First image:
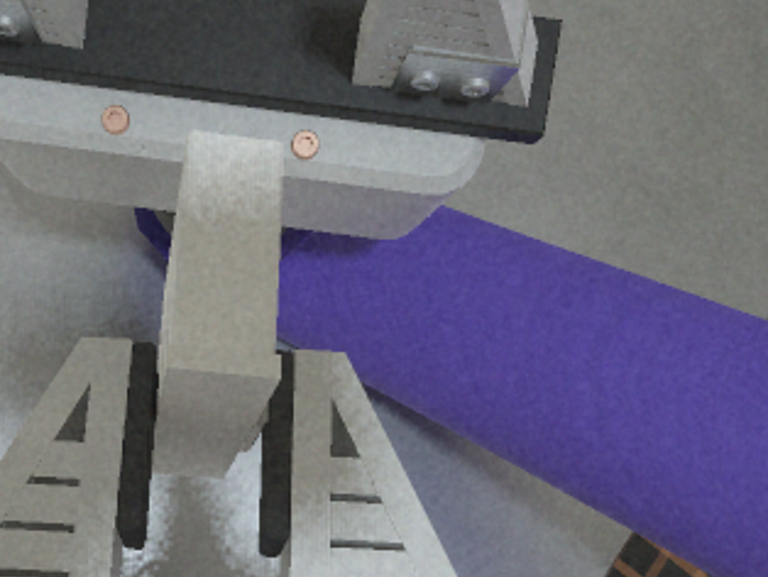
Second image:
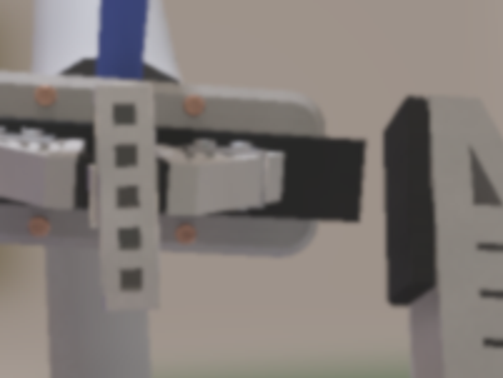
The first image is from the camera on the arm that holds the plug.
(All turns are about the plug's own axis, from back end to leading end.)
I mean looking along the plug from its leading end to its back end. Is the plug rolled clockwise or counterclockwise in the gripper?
Counterclockwise

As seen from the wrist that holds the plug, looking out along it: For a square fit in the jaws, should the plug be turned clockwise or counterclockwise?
Counterclockwise

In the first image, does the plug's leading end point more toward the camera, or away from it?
Away

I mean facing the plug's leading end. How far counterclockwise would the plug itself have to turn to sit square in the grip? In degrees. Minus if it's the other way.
-6

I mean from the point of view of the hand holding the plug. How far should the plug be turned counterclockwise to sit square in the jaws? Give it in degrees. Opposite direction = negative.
+6
